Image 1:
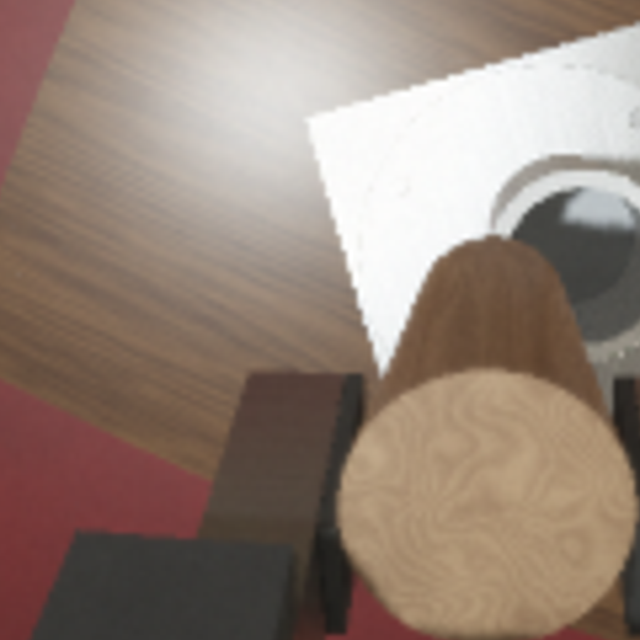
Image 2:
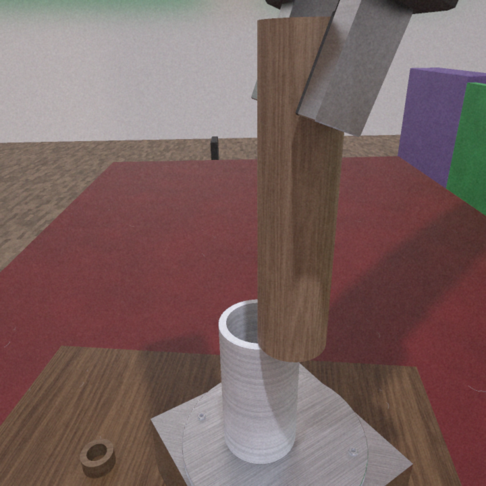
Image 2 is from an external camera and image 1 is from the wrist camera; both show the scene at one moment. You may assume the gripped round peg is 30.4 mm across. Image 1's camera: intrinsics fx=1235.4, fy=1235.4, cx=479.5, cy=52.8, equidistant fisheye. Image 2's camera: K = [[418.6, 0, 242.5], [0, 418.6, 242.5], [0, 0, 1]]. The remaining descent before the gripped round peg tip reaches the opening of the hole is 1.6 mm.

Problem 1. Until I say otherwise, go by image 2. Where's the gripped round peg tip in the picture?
(291, 338)
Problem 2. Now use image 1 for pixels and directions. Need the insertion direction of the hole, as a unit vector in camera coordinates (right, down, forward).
[0.01, 0.04, 1.00]
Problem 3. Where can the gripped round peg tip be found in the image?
(491, 309)
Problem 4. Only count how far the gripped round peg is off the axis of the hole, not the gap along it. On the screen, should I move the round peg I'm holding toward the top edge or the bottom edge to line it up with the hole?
top
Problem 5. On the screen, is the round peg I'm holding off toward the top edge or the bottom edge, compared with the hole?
bottom
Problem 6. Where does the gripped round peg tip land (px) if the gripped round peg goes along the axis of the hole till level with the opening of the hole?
(491, 308)
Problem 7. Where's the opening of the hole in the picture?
(583, 266)
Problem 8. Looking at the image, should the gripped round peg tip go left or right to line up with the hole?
Right
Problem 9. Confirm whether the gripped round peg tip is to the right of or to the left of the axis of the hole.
Left
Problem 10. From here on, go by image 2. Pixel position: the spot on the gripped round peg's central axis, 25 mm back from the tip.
(293, 291)
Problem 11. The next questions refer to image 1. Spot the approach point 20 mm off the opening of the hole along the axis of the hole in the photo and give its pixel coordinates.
(591, 281)
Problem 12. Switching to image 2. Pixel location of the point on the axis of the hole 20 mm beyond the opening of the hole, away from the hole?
(259, 285)
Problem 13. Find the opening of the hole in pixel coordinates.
(259, 321)
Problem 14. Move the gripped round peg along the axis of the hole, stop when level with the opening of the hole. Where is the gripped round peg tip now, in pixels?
(291, 341)
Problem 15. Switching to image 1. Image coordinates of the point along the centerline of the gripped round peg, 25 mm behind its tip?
(491, 332)
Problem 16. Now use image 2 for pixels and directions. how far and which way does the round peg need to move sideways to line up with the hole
14.8 mm left
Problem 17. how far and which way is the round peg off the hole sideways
14.8 mm right
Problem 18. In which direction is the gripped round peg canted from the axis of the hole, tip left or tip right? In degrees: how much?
0 deg
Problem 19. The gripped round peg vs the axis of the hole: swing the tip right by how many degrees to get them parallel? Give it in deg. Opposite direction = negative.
0
